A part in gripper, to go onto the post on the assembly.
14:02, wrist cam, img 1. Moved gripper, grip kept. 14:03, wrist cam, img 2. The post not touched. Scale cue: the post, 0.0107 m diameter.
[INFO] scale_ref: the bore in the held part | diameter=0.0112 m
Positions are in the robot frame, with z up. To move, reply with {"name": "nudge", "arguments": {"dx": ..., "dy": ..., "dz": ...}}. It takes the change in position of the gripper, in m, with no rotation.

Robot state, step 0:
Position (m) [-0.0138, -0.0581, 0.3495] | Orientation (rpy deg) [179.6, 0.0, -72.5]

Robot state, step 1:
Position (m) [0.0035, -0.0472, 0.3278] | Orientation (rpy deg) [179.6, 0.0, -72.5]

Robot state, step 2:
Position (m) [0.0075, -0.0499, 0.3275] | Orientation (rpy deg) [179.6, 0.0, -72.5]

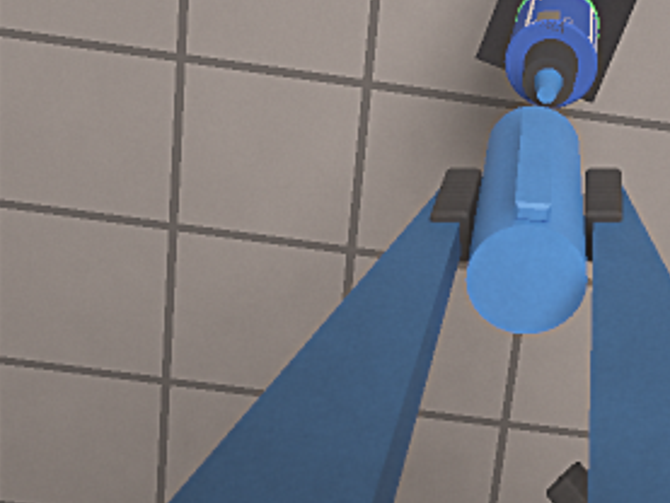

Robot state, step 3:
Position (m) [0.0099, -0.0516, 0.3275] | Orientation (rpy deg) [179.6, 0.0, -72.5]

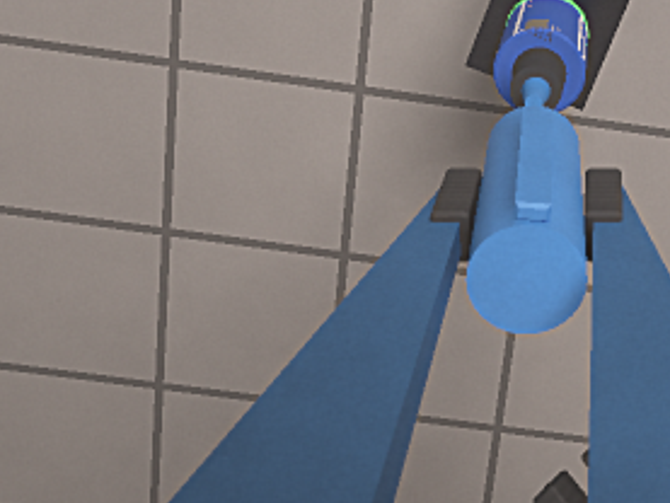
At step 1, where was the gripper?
[0.0035, -0.0472, 0.3278]

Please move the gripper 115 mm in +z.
{"name": "nudge", "arguments": {"dx": 0.0000, "dy": 0.0000, "dz": 0.1150}}
